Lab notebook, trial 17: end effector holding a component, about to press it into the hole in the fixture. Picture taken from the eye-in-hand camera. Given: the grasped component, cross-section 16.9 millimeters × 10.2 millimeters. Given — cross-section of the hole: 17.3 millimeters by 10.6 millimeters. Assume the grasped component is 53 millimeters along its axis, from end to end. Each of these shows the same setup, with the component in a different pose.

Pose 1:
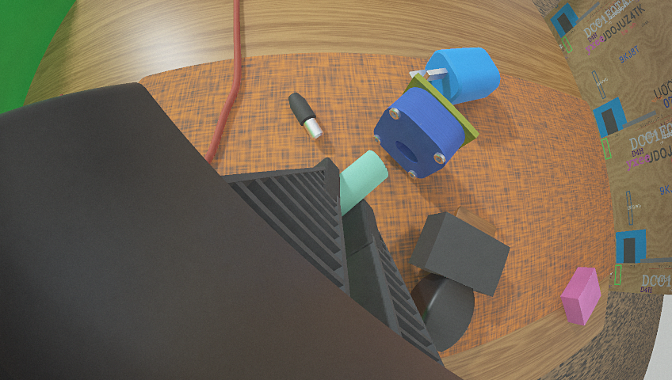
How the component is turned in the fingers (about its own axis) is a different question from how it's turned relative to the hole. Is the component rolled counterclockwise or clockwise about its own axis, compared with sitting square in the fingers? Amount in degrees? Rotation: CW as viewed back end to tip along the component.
0°
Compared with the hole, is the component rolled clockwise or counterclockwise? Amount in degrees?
Clockwise, 22°
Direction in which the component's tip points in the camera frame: [0.76, -0.63, 0.18]
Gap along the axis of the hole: 20.8 mm

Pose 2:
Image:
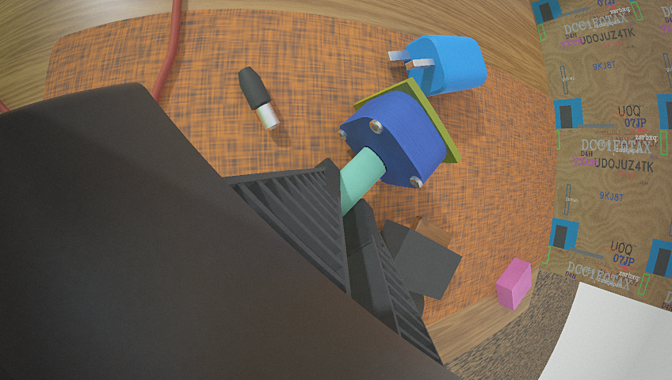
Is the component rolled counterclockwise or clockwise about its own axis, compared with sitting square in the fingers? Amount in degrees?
0°
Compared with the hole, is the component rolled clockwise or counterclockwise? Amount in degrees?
0°
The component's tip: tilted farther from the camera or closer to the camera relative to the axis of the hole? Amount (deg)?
0°
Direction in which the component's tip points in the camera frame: [0.69, -0.70, 0.19]
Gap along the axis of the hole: 0.1 mm

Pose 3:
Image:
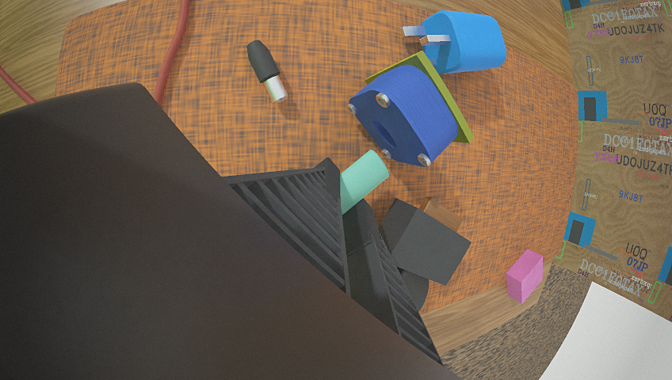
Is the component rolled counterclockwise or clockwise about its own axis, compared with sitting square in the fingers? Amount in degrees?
Clockwise, 8°
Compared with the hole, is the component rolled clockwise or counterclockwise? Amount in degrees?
Clockwise, 7°
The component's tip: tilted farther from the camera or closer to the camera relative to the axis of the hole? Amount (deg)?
Closer, 2°
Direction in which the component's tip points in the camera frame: [0.77, -0.63, 0.04]
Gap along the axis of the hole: 10.4 mm

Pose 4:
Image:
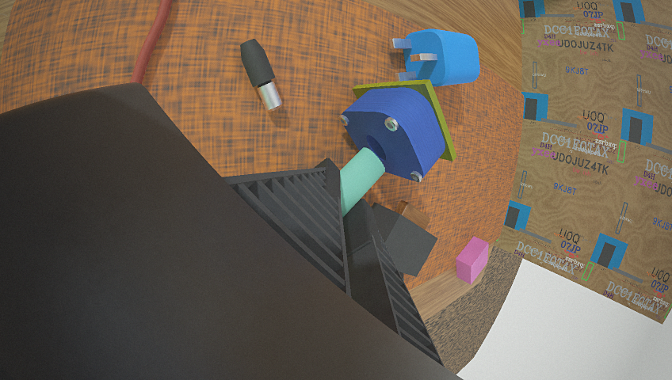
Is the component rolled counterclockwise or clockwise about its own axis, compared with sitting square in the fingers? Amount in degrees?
Counterclockwise, 4°
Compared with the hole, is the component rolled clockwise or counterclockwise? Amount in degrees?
Counterclockwise, 19°
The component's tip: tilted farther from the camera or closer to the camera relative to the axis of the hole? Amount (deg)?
Farther, 2°
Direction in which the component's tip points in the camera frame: [0.67, -0.70, 0.25]
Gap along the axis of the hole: 5.0 mm

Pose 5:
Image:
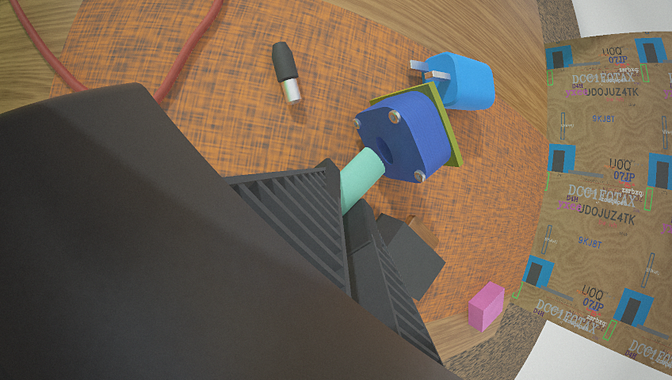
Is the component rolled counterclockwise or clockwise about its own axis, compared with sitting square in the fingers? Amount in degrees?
Clockwise, 6°
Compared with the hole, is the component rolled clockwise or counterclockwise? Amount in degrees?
Clockwise, 3°
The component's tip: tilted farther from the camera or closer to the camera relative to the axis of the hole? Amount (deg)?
Closer, 4°
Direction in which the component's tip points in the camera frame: [0.69, -0.70, 0.19]
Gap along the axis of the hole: 9.5 mm

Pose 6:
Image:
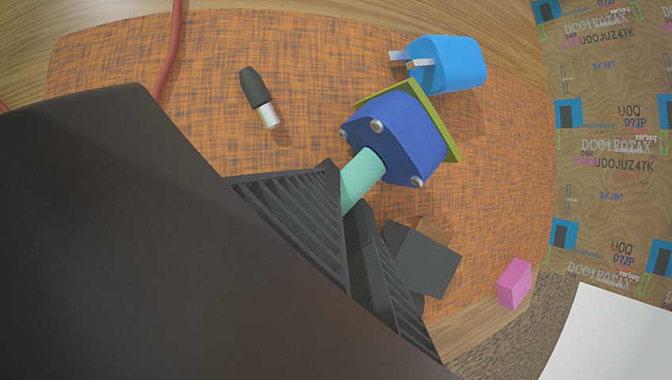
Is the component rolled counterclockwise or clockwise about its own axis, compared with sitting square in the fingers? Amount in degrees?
0°
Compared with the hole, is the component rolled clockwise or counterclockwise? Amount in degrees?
0°
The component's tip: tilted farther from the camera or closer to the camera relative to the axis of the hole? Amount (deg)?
0°
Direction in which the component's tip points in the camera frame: [0.69, -0.70, 0.19]
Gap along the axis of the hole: 0.6 mm

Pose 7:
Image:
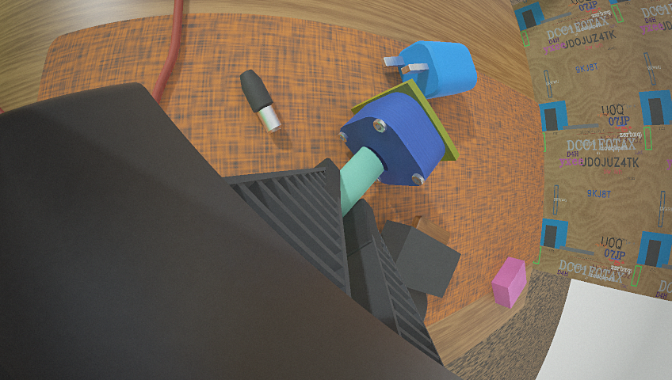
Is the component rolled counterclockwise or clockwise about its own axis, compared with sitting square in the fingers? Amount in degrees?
0°
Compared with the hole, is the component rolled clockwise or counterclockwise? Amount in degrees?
0°
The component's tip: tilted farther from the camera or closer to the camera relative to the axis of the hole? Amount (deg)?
0°
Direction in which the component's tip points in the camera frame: [0.65, -0.71, 0.26]
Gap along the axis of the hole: 1.5 mm
